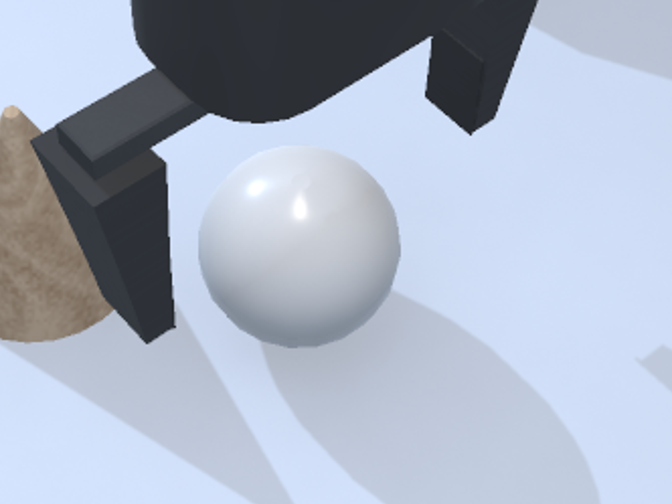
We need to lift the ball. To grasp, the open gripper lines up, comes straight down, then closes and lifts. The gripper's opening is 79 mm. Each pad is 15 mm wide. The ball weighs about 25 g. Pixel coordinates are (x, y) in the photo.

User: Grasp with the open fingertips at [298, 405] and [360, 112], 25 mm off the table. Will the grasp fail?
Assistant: No
